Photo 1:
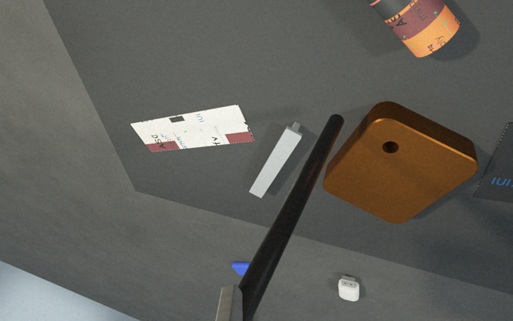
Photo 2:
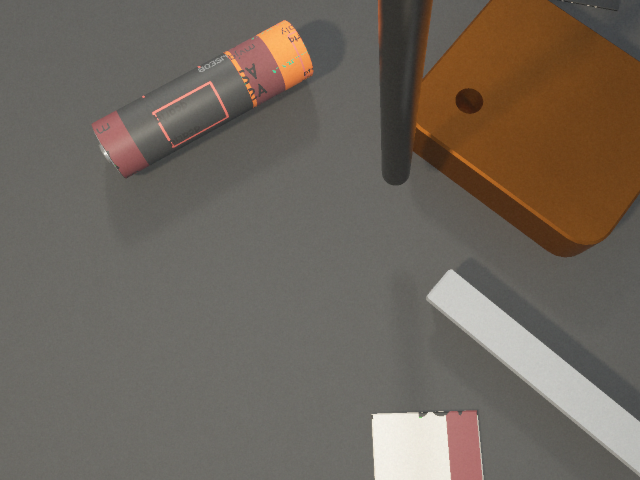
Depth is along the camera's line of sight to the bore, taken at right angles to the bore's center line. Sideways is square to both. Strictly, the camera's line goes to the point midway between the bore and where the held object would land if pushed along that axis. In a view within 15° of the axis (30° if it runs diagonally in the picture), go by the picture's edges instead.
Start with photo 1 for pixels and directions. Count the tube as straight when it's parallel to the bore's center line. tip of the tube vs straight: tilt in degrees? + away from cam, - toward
+5°
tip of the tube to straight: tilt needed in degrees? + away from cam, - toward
-5°
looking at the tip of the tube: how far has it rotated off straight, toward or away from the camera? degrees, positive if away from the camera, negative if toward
+5°
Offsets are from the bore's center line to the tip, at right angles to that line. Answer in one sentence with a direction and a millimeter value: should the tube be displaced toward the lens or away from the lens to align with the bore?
It should be displaced 16 mm away from the lens.
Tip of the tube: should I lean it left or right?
Left.
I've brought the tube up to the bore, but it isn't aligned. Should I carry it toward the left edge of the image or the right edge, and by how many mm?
The right edge, 28 mm
